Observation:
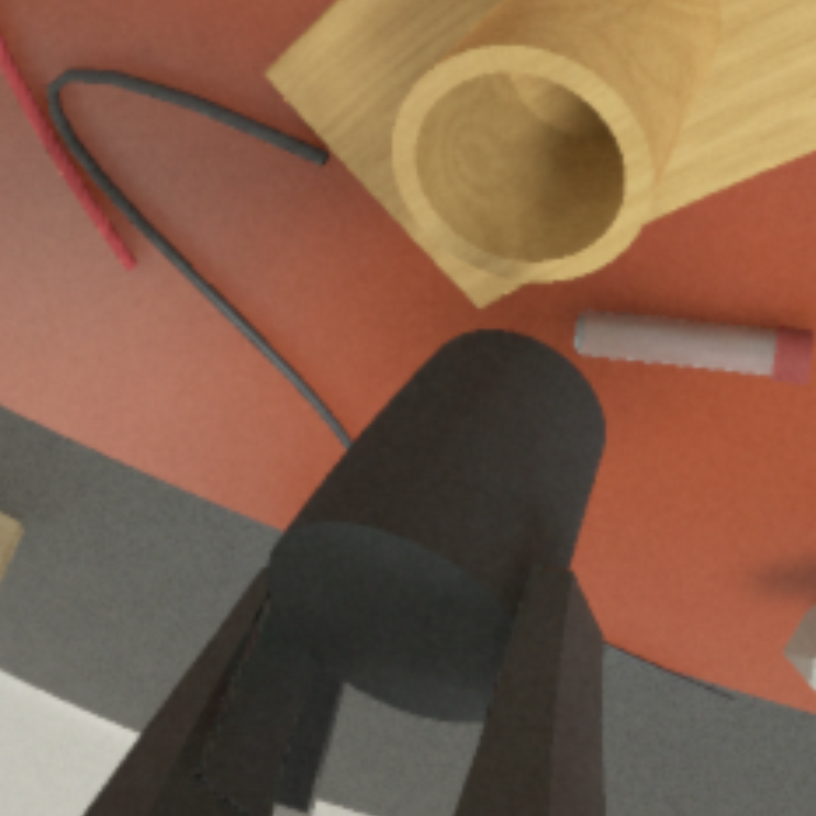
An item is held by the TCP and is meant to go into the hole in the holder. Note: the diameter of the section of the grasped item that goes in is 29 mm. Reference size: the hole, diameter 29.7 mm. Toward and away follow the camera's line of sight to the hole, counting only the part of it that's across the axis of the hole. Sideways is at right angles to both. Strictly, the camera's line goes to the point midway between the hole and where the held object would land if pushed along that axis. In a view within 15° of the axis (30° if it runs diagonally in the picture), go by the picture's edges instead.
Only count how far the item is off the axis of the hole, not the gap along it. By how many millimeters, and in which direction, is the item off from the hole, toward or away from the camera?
18 mm away from the camera

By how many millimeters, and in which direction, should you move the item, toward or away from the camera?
18 mm toward the camera

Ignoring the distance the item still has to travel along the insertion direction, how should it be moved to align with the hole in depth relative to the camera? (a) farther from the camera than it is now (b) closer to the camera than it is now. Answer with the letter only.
b

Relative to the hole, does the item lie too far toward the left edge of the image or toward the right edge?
It lies too far toward the right edge.

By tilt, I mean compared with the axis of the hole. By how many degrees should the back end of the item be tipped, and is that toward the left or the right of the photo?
7.8°, toward the right.

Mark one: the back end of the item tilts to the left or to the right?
left

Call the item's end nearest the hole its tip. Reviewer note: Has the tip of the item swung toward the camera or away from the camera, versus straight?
The tip has swung 8.8° away from the camera.
